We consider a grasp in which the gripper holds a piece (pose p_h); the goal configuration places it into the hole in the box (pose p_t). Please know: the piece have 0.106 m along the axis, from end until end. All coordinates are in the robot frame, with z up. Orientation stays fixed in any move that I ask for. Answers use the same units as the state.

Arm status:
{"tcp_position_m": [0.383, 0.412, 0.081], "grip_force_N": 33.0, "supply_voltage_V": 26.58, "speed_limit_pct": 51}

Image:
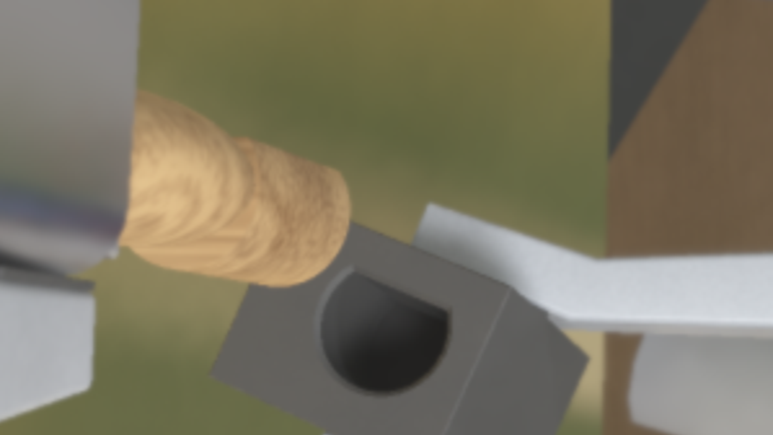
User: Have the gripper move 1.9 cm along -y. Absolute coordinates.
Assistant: [0.383, 0.393, 0.081]
